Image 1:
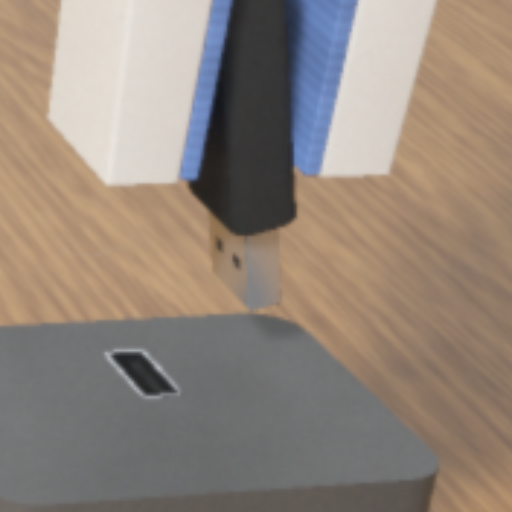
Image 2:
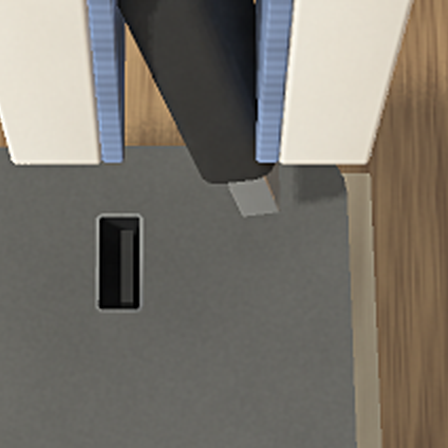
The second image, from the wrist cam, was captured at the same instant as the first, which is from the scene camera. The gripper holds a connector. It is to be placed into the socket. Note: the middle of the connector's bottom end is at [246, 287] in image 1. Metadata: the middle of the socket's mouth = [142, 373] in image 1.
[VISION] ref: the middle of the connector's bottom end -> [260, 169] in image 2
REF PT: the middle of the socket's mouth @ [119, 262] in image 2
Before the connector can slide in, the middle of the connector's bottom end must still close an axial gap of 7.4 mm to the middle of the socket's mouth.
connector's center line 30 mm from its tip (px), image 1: [233, 75]
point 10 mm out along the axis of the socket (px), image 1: [155, 301]
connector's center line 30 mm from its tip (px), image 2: [198, 24]
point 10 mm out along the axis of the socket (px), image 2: [116, 220]
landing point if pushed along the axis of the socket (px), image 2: [258, 201]
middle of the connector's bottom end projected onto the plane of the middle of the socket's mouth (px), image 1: [237, 339]

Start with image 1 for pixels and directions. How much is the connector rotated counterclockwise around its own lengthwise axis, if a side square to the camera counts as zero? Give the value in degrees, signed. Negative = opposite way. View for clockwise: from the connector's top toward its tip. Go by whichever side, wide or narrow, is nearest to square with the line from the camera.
22

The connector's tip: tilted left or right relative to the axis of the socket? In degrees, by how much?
right, 12 degrees

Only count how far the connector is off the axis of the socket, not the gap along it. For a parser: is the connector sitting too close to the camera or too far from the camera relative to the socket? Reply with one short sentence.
It is too far from the camera.

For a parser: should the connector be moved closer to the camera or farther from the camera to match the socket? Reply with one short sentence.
It should be moved closer to the camera.

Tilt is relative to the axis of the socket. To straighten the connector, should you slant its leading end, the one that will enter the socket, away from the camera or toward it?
toward

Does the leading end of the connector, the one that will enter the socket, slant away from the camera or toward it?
away

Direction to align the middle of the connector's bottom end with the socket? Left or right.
left

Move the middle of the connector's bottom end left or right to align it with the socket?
left

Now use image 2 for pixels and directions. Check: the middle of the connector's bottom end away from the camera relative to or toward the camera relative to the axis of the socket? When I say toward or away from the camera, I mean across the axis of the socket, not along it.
away

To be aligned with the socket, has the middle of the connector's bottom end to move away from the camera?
no
